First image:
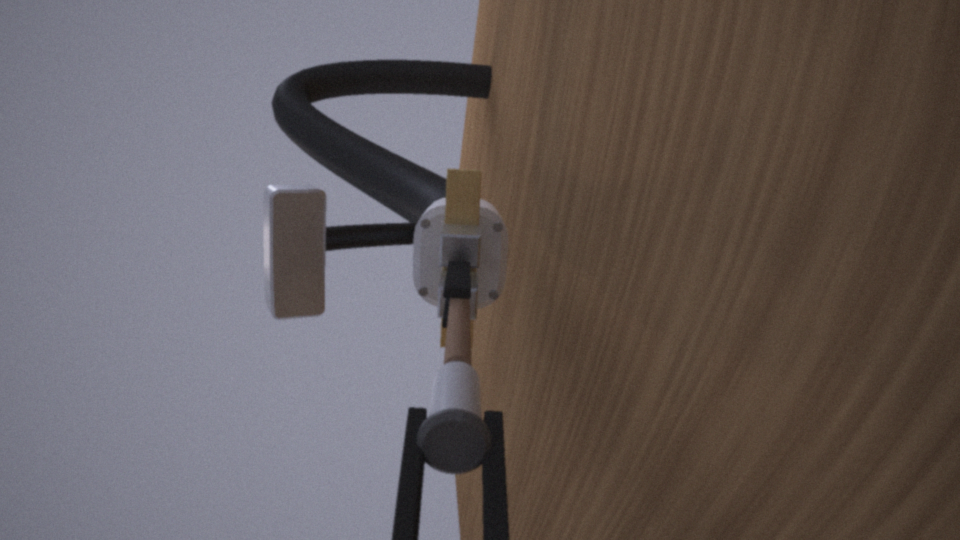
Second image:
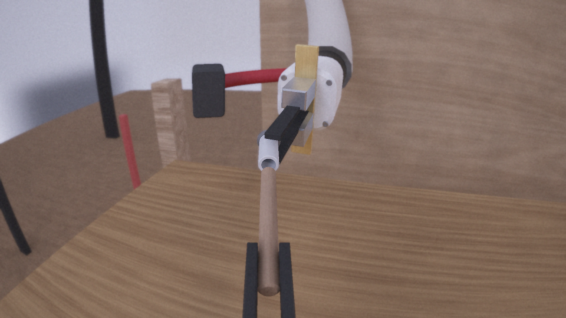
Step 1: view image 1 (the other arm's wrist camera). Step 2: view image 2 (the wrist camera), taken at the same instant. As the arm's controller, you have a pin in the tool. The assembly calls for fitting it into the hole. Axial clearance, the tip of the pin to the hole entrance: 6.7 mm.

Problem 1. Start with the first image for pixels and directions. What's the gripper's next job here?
It's lined up and straight, so push it straight in.
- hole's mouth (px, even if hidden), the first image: (456, 381)
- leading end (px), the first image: (457, 370)
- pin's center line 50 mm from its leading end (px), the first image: (459, 310)
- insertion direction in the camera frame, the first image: [0.02, 0.21, -0.98]
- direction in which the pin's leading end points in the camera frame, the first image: [0.03, 0.21, -0.98]
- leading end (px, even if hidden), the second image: (268, 172)
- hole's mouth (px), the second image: (268, 165)
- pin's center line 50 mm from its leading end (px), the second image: (268, 250)
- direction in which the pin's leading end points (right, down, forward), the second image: [-0.04, -0.50, 0.87]
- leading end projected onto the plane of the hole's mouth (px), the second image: (268, 165)
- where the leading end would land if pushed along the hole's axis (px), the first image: (456, 381)
